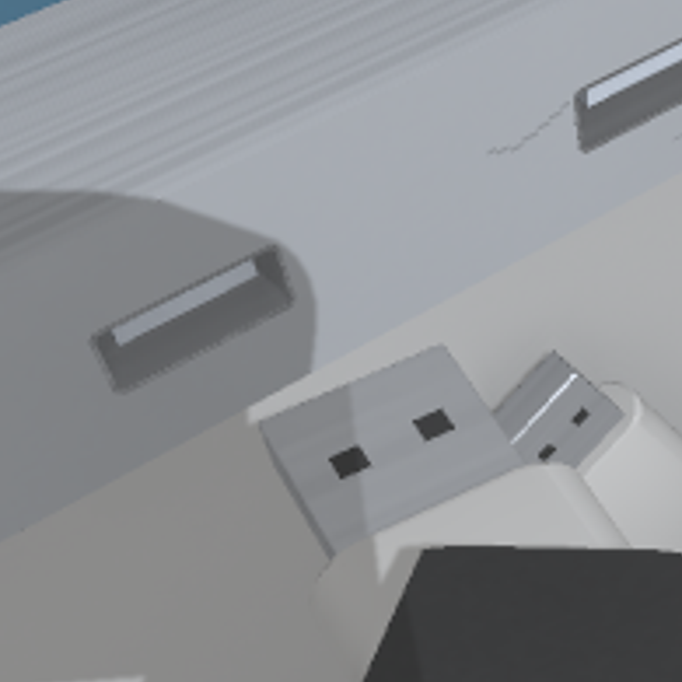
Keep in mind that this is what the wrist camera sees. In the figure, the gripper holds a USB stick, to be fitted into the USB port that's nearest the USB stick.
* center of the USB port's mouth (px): (197, 319)
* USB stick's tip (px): (357, 403)
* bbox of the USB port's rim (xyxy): [92, 247, 292, 392]
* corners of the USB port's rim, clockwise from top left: (92, 338), (273, 247), (292, 302), (119, 392)
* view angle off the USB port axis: 44 deg
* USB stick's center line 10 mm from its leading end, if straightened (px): (450, 502)
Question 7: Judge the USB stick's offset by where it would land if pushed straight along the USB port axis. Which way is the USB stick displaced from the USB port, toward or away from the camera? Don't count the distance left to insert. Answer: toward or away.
away
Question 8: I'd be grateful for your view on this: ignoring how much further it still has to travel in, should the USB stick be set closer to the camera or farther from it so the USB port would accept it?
closer
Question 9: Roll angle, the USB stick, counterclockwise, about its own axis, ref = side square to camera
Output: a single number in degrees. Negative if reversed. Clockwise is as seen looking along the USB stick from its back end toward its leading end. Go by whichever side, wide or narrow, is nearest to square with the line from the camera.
-11
